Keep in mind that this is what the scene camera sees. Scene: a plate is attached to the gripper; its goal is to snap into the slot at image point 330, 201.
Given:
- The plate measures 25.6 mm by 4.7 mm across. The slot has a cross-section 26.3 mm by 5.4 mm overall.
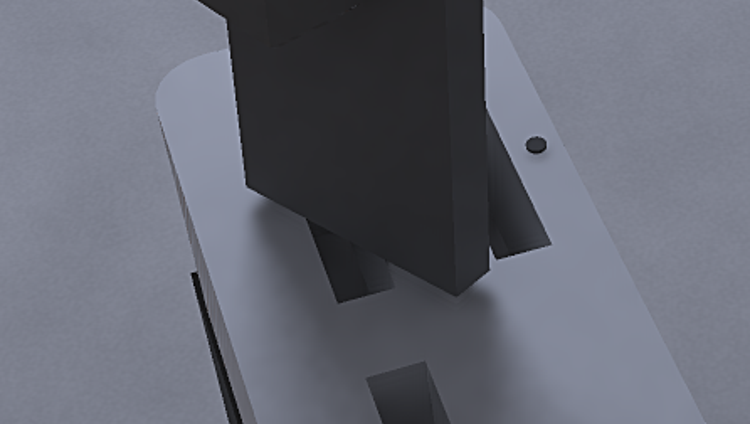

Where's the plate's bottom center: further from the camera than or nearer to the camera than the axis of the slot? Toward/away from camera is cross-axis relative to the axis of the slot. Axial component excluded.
Nearer
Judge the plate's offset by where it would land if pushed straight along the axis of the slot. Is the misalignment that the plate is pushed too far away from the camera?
No
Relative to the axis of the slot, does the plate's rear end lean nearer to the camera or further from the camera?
Further
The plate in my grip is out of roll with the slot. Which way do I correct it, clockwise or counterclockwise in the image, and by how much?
Clockwise, by 34°.
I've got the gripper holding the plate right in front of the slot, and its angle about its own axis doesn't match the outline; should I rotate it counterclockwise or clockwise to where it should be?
Rotate it 34° clockwise.
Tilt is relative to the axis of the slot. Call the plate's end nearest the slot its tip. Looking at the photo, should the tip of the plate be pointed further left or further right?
It should be pointed further right.
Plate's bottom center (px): (365, 229)
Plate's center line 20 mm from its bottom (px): (352, 48)
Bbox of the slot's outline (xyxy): [269, 107, 395, 303]
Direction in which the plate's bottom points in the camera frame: [-0.03, 0.75, 0.66]
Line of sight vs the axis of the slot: 47°
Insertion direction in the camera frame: [0.02, 0.68, 0.73]
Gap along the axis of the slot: 1.1 mm
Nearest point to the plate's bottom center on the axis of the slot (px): (328, 193)
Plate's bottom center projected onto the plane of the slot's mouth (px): (367, 237)
